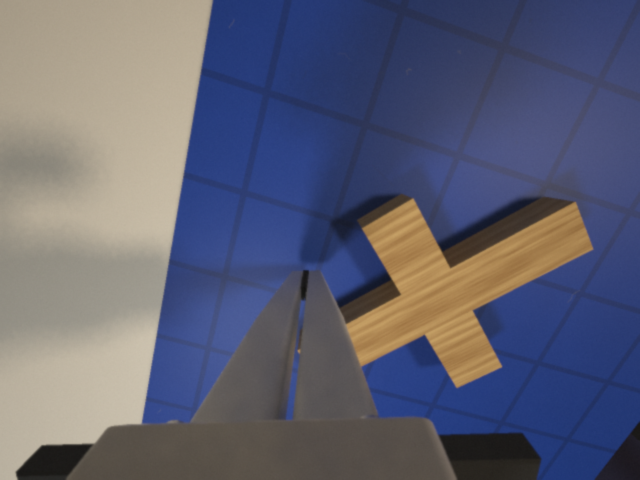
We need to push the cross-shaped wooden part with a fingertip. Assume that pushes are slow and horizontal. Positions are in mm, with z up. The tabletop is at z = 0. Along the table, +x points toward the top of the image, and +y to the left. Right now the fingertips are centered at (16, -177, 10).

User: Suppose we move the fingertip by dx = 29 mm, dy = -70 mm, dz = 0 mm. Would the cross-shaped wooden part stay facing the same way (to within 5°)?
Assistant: No

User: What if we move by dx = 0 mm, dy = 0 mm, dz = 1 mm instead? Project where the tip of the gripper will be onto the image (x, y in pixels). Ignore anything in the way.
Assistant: (306, 276)

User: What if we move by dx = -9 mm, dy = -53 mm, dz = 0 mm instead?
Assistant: (400, 291)
